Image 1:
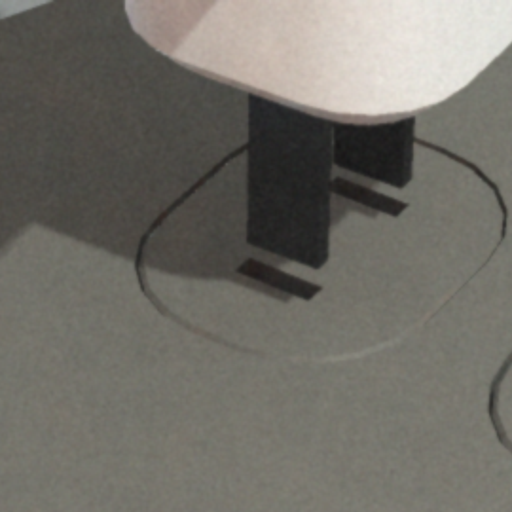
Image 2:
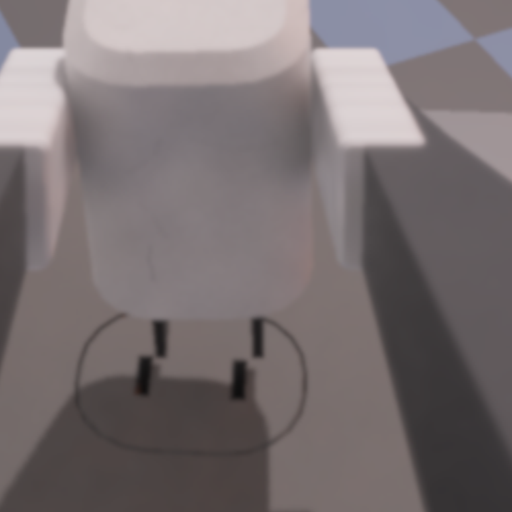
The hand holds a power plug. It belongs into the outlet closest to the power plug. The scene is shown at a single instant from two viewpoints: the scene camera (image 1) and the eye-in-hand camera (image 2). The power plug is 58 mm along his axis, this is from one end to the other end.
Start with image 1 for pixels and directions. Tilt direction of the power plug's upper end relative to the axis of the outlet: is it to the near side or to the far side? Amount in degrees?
Far side, 2°
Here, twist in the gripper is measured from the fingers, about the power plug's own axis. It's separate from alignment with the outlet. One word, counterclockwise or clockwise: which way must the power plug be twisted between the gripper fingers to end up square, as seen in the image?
counterclockwise
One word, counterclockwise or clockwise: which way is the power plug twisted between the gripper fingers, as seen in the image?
clockwise
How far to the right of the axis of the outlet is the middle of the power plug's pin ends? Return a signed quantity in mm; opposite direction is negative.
0.5
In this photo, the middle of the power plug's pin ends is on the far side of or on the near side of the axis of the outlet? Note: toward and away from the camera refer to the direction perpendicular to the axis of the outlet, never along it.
Near side
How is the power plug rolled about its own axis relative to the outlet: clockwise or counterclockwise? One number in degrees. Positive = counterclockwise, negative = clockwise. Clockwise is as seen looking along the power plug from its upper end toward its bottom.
2
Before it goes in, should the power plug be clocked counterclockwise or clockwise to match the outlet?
clockwise
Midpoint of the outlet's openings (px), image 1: [323, 237]
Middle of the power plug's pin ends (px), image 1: [330, 214]
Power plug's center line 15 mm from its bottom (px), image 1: [335, 48]
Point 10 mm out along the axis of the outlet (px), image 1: [323, 133]
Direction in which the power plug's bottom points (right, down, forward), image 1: [-0.06, 0.76, 0.64]
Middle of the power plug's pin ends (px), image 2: [210, 341]
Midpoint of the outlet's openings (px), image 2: [191, 377]
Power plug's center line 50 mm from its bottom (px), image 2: [190, 43]
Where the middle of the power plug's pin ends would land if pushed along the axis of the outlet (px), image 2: [210, 365]
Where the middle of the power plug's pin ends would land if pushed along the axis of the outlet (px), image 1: [330, 262]
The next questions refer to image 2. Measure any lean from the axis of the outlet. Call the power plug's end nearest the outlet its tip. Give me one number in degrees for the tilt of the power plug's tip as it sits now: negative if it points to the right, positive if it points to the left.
-2°
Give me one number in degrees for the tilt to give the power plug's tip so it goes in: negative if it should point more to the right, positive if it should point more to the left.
+2°
